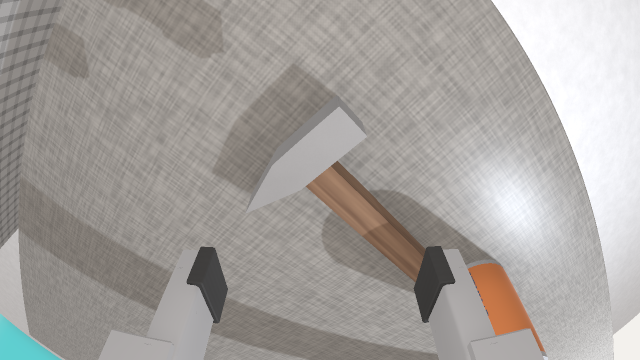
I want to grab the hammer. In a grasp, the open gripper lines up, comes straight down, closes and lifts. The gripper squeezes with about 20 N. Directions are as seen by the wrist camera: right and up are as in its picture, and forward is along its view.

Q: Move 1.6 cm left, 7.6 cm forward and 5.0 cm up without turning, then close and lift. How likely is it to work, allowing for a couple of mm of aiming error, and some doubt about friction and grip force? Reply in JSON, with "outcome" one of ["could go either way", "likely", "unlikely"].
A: {"outcome": "could go either way"}

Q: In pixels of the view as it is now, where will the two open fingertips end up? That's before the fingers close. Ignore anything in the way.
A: (234, 160) and (359, 159)

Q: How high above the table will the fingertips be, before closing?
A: 0.7 cm
